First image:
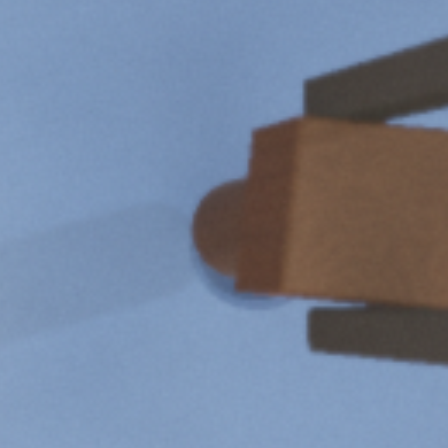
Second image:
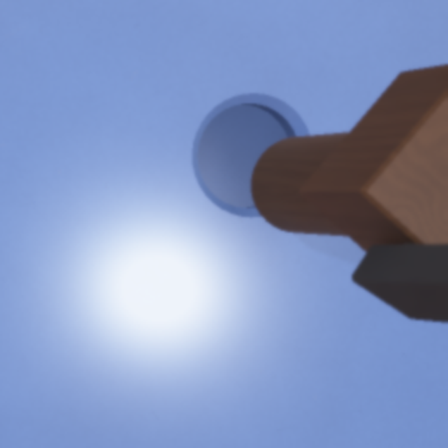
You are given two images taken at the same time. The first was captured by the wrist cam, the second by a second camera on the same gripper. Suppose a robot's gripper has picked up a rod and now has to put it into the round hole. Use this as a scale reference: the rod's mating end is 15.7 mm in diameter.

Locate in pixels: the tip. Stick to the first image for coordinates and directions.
(243,228)

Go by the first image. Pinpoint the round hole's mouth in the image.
(257,245)

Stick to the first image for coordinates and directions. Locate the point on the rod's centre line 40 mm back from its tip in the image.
(353,216)

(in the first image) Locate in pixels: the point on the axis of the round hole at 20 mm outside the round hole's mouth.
(305,242)

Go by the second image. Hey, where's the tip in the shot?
(297,184)

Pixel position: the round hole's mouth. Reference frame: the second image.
(252,155)

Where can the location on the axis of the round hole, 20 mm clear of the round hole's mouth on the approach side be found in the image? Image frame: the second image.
(308,151)

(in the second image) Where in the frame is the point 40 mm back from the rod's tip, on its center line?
(439,183)

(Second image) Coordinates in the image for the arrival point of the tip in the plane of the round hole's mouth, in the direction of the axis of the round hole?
(270,185)

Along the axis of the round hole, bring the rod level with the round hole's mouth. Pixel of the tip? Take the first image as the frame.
(222,231)

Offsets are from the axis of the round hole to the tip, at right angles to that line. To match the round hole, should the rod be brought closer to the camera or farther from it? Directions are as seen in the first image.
Farther

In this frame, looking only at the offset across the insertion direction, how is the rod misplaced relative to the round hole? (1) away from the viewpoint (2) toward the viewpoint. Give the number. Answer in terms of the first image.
2

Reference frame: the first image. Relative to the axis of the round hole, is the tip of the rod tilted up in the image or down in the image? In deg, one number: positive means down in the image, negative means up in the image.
0
